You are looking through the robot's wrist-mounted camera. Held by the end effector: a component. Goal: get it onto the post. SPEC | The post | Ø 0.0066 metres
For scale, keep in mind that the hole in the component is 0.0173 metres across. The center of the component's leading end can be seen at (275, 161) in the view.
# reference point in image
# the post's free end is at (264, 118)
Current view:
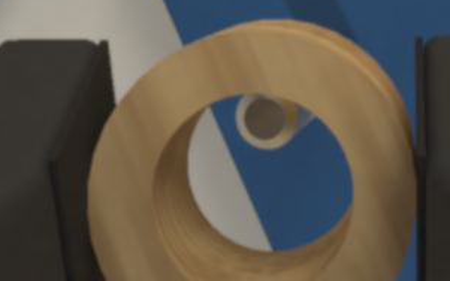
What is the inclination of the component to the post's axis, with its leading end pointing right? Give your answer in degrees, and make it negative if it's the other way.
-7

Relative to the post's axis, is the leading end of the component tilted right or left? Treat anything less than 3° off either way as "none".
left

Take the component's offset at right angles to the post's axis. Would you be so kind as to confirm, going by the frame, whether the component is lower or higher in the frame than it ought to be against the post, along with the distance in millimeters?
Lower, 3.3 mm

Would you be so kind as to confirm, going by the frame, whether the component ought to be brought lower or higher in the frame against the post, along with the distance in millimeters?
Higher, 3.3 mm

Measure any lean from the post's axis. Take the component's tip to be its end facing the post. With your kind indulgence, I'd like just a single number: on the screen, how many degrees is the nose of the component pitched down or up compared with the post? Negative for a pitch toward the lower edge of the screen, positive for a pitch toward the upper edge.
-3°

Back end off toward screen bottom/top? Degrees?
Toward screen top, 3°

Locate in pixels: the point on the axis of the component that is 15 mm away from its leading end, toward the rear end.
(254, 192)

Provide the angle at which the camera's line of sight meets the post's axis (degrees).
18°

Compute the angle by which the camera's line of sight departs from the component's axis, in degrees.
12°

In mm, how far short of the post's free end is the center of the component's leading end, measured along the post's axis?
4.3 mm

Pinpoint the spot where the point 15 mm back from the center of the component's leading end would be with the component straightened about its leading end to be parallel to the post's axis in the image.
(232, 202)

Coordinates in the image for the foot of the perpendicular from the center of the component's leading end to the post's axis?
(253, 127)
